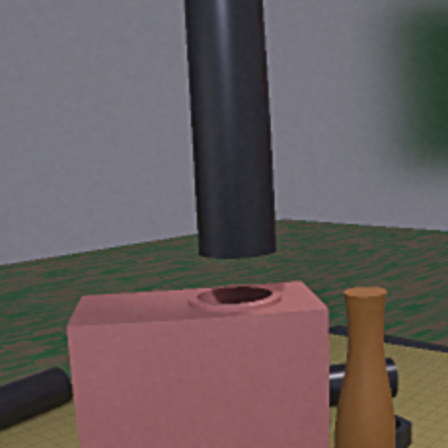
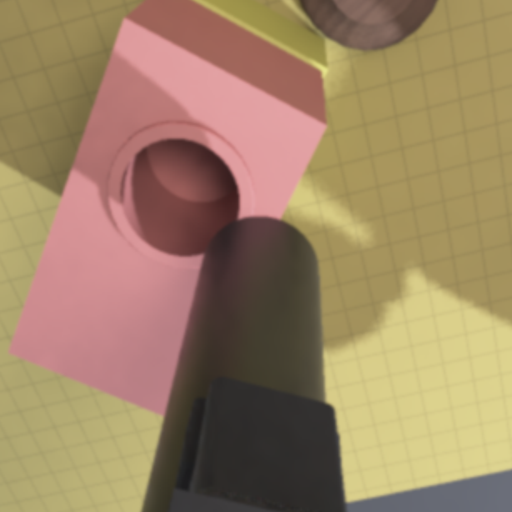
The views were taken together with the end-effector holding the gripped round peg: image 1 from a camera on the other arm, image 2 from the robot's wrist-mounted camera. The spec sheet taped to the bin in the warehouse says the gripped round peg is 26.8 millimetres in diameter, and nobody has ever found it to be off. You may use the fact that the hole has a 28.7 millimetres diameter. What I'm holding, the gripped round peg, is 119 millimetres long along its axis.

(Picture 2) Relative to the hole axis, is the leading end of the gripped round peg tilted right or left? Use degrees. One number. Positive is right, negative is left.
0
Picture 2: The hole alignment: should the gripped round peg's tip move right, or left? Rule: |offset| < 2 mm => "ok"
left
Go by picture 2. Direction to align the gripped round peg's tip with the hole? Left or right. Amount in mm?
left, 21.7 mm
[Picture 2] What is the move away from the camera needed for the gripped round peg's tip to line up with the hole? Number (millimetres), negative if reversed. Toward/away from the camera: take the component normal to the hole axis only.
-4.6
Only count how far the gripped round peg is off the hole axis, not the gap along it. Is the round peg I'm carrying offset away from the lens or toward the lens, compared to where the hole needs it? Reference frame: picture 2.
It's offset away from the lens.
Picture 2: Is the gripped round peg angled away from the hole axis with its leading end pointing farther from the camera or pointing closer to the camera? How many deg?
0°
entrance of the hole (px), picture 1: [234, 294]
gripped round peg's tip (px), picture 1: [237, 251]
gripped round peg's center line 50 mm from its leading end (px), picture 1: [229, 104]
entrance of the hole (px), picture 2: [180, 199]
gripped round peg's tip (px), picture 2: [260, 273]
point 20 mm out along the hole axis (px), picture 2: [169, 229]
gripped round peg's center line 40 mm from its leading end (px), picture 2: [252, 357]
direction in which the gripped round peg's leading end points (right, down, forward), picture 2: [-0.01, -0.57, 0.82]
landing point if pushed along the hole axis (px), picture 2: [264, 240]
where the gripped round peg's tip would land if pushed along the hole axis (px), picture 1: [240, 308]
